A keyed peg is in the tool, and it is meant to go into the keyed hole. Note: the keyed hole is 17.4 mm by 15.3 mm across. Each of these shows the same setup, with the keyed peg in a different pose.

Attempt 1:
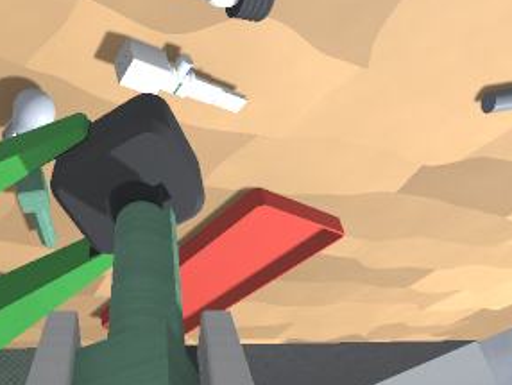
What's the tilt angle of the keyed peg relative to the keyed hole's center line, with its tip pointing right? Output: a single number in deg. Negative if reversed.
0
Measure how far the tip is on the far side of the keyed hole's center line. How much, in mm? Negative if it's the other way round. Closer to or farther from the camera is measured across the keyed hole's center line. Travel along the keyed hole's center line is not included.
2

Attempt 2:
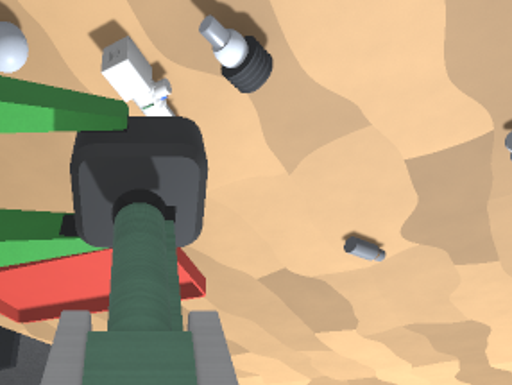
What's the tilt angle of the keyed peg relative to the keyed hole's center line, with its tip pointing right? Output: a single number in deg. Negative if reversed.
0
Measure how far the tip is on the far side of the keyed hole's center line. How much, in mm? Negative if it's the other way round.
0

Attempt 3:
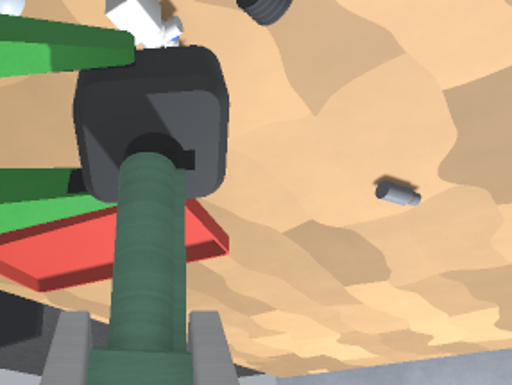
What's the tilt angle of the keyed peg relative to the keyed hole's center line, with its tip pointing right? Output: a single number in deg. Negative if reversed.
3
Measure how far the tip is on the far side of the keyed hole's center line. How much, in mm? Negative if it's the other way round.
1
